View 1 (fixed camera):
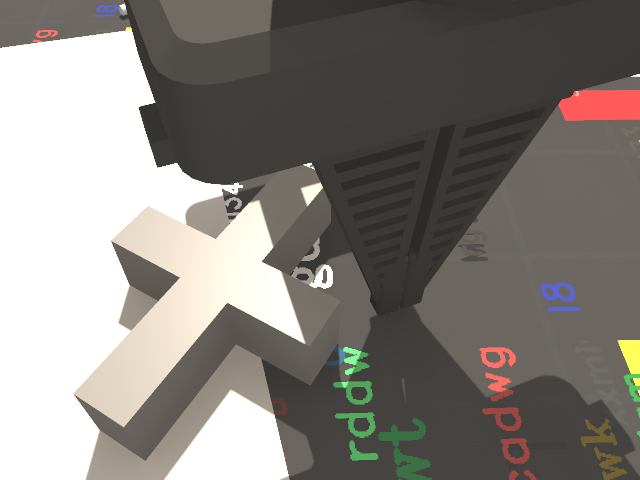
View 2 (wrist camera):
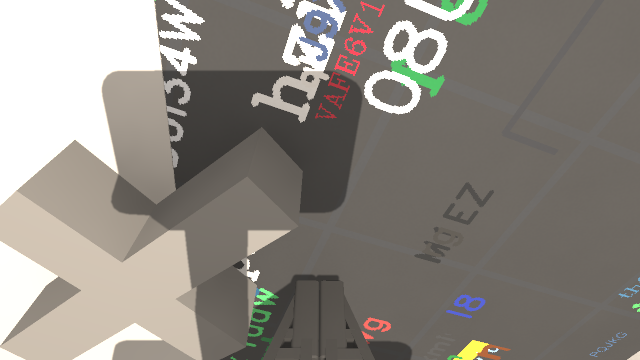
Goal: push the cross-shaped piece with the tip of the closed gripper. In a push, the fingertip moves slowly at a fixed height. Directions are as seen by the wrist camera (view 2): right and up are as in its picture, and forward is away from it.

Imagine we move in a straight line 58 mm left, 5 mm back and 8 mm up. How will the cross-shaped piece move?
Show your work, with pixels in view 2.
The push goes from [319, 287] to [145, 268].
In view 2, it goes mostly left.
The center of mass is at [145, 262]. Projected to the push's height, it's at [154, 245].
The push's line passes below the center of mass.
Pushing left, below the center of mass, turns it clockwise.
Answer: It slides, and turns clockwise by about 40° (seen from above).
